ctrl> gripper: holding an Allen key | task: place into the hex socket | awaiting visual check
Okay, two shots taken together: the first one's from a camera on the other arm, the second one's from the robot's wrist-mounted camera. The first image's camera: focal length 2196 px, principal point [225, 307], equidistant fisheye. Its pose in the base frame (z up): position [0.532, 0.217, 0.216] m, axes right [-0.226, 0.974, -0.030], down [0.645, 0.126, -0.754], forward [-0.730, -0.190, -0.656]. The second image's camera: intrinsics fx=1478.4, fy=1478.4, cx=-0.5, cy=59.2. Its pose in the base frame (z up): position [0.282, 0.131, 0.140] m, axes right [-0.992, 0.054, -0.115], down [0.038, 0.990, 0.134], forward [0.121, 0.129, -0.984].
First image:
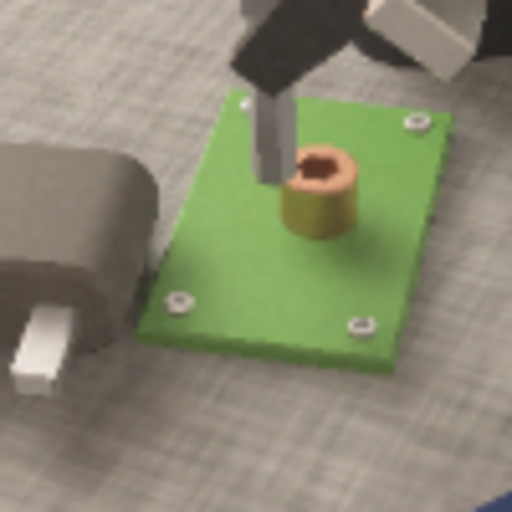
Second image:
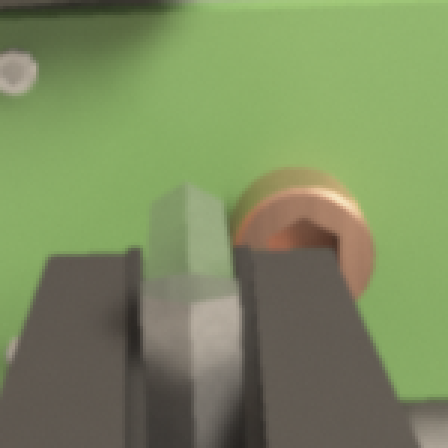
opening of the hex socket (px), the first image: [318, 167]
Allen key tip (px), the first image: [273, 175]
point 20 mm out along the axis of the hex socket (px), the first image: [318, 59]
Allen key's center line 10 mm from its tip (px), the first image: [272, 120]
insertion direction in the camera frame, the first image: [0.03, 0.75, 0.66]
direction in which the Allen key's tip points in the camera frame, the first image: [0.03, 0.75, 0.66]
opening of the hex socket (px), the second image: [304, 257]
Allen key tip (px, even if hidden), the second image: [187, 221]
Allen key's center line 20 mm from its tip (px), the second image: [189, 290]
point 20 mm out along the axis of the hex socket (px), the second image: [328, 330]
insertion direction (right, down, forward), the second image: [0.12, -0.13, 0.98]
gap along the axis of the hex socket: 5 mm
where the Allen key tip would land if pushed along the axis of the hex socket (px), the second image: [186, 206]
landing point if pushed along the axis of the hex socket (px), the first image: [274, 203]
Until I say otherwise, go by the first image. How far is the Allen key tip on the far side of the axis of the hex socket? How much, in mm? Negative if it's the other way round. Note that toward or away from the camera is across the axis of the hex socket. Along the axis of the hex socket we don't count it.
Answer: -9
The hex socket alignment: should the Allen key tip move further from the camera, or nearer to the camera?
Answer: further
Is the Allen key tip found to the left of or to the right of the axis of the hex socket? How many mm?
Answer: left, 7 mm
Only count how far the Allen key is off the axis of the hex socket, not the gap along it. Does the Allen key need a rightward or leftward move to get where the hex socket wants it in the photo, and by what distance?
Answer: Rightward, 7 mm
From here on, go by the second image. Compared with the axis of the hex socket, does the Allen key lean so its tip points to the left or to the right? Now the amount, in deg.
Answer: 0°
